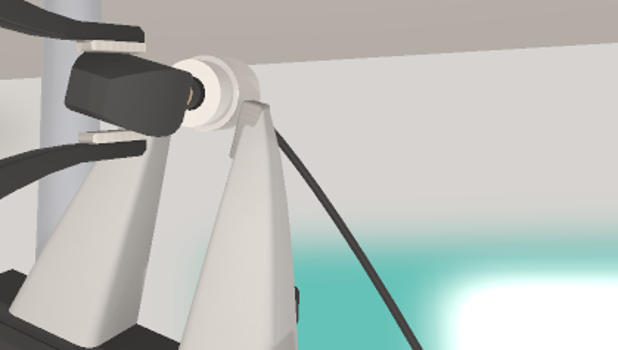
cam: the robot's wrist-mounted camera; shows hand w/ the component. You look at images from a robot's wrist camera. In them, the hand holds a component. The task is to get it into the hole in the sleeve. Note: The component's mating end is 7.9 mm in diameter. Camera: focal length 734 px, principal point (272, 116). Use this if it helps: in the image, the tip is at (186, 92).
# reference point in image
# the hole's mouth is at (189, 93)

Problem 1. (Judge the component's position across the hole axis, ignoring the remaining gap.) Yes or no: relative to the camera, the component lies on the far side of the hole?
No
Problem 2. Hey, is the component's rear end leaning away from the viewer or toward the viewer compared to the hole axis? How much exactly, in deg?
0°
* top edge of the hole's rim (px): (189, 75)
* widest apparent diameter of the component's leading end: 33 px
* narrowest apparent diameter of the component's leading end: 29 px
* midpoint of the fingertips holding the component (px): (139, 91)
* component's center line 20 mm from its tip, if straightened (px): (143, 92)
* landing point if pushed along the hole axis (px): (210, 93)
